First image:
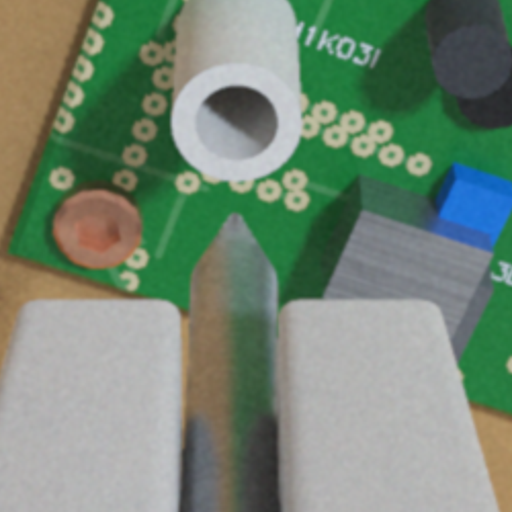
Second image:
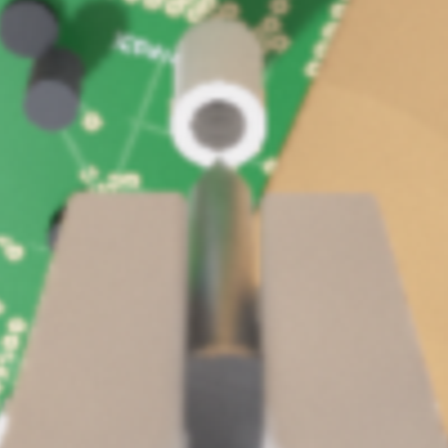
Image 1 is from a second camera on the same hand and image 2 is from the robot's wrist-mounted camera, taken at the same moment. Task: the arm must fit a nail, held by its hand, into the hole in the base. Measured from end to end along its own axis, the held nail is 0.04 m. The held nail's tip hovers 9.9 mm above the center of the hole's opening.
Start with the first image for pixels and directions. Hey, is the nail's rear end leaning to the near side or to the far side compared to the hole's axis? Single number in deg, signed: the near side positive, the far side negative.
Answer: -1.8

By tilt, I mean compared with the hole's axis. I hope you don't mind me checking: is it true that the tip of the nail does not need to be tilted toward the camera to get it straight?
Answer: Yes

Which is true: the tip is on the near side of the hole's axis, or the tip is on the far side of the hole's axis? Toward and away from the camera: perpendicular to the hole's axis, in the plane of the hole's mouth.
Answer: Far side

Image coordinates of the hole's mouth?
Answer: (236, 123)

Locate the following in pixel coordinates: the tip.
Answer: (235, 218)

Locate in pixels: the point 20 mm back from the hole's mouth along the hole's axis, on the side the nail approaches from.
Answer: (236, 272)

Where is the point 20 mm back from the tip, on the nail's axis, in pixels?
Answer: (231, 398)

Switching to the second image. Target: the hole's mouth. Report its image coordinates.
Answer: (218, 125)

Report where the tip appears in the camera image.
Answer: (219, 158)

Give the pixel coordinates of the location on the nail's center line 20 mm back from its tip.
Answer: (222, 274)

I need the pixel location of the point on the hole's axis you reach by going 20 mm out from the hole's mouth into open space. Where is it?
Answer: (218, 236)

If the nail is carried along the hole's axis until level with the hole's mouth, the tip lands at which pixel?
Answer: (219, 108)

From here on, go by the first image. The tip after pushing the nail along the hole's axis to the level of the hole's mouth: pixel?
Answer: (235, 147)

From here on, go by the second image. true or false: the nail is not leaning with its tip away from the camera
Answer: false

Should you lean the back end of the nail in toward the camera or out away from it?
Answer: away
